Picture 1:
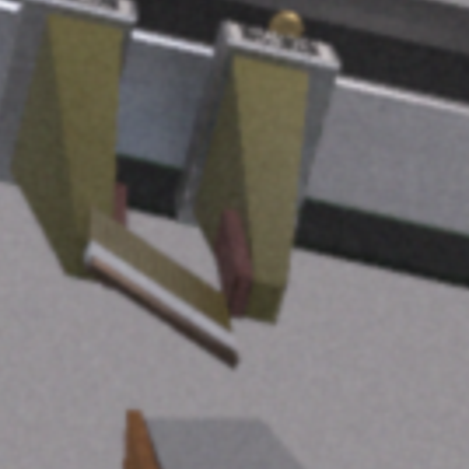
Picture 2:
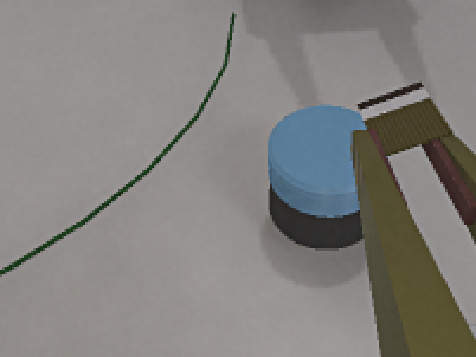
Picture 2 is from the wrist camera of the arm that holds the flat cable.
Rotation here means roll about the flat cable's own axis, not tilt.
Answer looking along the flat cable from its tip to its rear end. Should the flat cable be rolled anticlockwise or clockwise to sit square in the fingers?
anticlockwise

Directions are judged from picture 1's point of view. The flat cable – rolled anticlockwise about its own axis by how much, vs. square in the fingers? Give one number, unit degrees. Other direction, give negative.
-21.2

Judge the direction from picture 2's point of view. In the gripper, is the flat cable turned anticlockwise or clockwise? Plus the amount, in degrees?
anticlockwise, 21.2°
